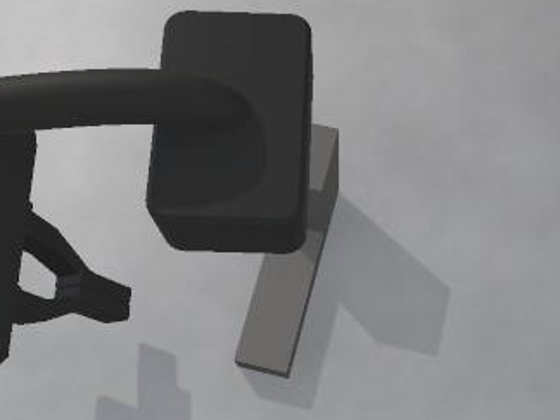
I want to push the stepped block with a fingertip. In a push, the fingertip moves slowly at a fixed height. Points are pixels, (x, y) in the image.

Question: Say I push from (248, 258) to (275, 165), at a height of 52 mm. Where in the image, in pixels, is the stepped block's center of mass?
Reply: (296, 228)

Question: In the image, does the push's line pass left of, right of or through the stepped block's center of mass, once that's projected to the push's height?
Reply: Left of it

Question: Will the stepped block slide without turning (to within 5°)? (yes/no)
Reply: no
